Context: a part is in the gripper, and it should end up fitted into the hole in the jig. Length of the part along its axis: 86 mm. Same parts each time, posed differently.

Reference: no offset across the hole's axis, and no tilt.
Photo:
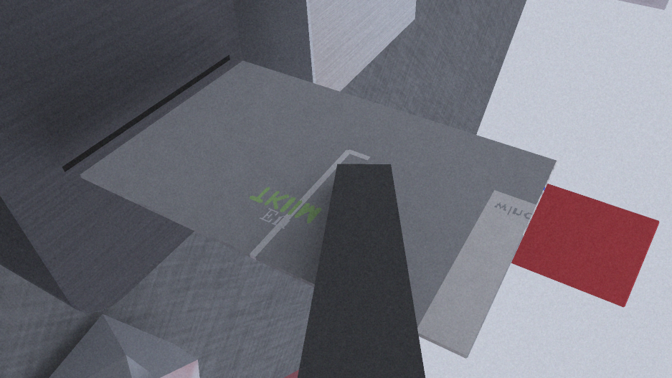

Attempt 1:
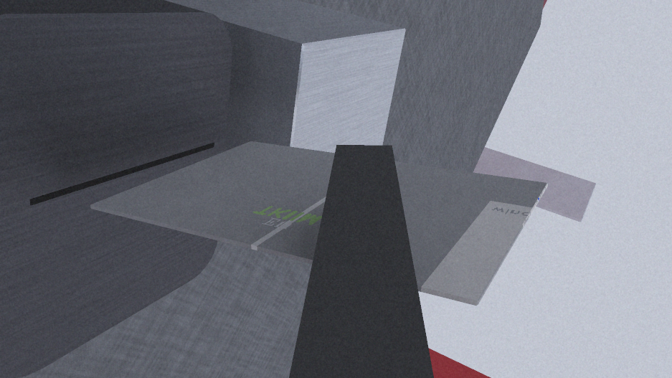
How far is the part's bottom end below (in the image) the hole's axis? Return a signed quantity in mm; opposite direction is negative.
-4.3
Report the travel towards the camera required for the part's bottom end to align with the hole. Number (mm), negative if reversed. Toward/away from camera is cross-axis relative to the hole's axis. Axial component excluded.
7.9
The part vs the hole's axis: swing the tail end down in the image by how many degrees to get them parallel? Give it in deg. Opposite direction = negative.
9.3
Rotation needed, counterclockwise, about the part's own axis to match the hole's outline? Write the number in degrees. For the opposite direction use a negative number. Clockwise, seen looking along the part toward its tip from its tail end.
-2.9
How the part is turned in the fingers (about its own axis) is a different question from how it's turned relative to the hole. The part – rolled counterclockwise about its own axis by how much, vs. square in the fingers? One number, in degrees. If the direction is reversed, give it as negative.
-18.5
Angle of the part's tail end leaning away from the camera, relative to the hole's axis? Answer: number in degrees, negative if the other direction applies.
-7.5

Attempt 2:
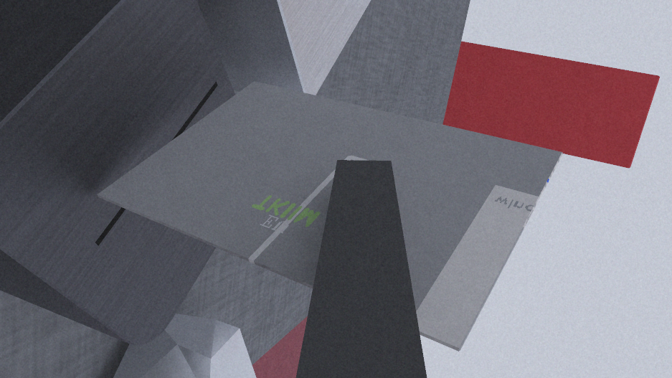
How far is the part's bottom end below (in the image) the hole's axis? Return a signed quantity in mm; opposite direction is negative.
-7.3
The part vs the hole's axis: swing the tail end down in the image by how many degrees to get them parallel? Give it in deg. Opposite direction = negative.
-2.0
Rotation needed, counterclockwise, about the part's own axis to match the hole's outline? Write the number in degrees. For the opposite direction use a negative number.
13.1
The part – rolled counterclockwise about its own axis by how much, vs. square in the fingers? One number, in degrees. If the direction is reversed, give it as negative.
0.5
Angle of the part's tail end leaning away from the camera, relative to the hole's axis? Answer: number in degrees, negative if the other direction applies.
-9.7

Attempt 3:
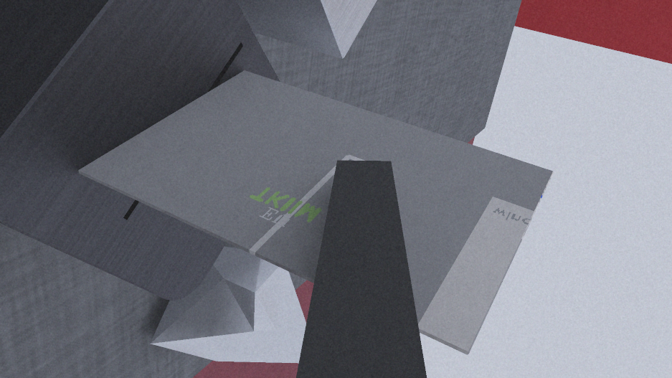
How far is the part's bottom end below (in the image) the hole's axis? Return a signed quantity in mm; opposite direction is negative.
-1.5
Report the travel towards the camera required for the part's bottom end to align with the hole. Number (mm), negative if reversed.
-6.3
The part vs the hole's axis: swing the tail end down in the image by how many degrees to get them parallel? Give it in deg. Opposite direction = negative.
0.0
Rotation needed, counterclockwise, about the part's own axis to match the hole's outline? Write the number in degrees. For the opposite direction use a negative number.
28.6
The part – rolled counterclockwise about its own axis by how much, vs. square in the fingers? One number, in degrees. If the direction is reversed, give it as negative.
-4.3
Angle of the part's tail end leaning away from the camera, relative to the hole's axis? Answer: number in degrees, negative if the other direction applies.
0.0

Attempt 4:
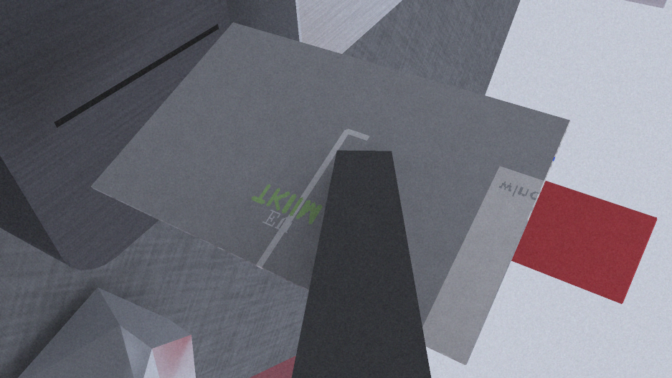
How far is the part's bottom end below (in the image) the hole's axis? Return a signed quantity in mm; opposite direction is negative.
4.9
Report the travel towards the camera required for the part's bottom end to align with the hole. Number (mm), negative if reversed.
-5.1
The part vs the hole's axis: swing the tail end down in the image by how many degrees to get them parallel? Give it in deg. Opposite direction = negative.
0.0
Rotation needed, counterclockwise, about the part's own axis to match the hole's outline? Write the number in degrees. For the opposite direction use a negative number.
-16.7
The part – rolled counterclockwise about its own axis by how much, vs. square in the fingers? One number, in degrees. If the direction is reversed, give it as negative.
16.7
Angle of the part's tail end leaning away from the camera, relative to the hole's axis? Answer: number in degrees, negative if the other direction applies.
0.0

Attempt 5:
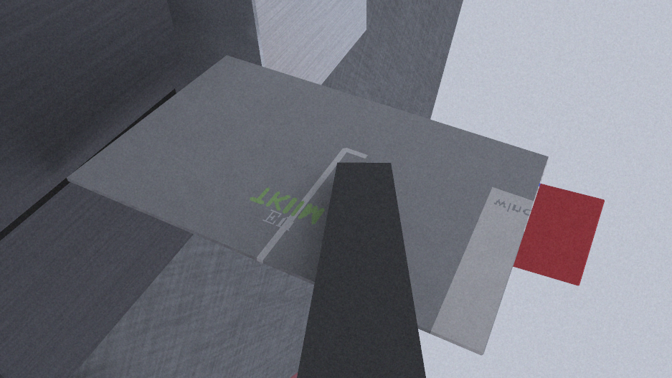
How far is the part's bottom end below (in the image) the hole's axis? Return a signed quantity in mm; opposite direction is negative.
-13.5
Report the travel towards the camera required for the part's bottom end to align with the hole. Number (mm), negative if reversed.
10.0
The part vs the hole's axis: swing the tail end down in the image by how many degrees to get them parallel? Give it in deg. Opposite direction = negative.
-4.1
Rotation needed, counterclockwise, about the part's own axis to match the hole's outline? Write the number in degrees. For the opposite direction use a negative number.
0.0
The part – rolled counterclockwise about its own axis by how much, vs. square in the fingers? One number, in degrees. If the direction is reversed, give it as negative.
-0.1

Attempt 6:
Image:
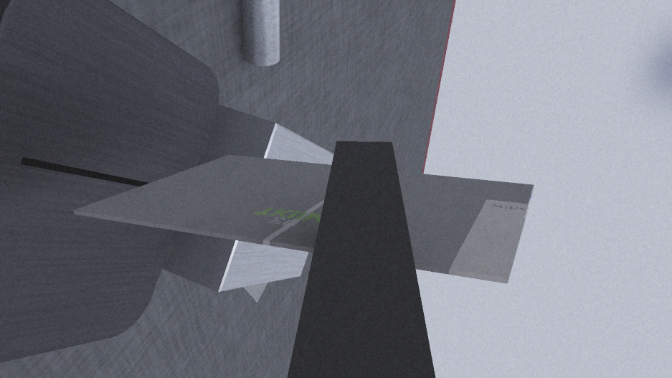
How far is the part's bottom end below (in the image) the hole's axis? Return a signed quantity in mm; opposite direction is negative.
-4.2
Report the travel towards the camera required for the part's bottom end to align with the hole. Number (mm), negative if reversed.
3.3
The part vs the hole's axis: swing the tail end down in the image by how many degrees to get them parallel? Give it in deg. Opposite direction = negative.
10.8
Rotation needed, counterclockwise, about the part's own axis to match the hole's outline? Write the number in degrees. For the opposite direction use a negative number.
-23.4
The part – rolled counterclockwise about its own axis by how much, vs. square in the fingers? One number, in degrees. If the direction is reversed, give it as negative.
-24.5
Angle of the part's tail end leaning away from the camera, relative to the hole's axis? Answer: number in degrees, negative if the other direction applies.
-7.4

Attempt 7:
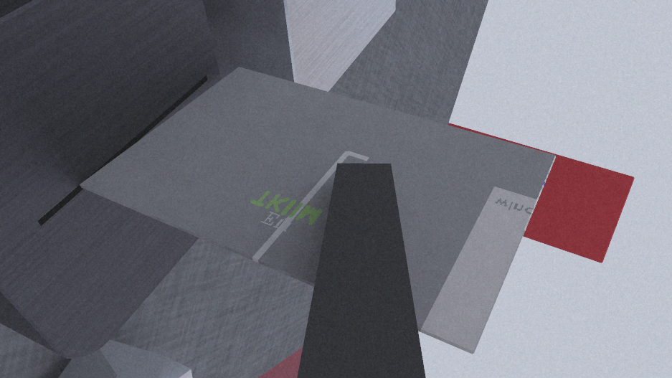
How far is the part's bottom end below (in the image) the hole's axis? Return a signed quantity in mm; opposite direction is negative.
-7.5
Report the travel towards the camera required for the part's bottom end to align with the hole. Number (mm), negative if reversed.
7.3
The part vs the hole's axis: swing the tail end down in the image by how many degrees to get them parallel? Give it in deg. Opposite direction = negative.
0.1
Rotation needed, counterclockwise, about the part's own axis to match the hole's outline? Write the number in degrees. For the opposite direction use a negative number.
3.4
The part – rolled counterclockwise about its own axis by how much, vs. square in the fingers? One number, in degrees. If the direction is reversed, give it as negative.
0.0
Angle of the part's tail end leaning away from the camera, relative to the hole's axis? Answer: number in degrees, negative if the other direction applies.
-3.5
